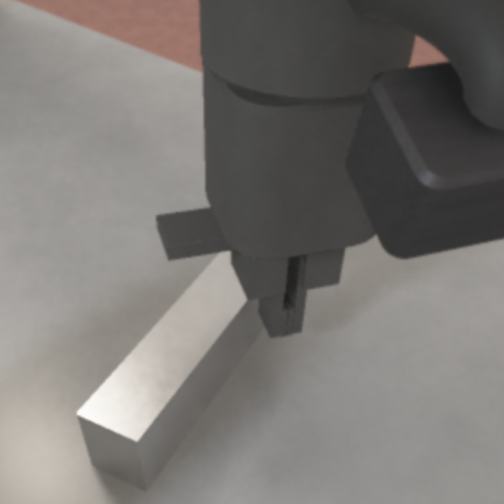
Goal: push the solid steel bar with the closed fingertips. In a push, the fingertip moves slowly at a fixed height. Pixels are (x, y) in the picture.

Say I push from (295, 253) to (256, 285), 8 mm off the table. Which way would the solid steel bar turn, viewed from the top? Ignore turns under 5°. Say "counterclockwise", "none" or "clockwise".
none
